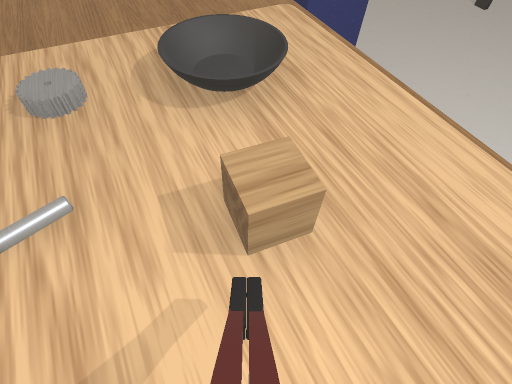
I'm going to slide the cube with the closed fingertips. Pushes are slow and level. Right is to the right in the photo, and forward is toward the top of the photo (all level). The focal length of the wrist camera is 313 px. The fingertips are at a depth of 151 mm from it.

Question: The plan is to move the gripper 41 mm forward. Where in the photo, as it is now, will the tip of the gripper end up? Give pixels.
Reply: (248, 213)

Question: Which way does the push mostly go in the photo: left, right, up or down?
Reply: up

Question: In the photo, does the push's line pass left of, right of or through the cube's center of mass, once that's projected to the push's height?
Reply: Left of it

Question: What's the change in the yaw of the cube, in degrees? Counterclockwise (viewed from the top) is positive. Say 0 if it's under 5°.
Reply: -9
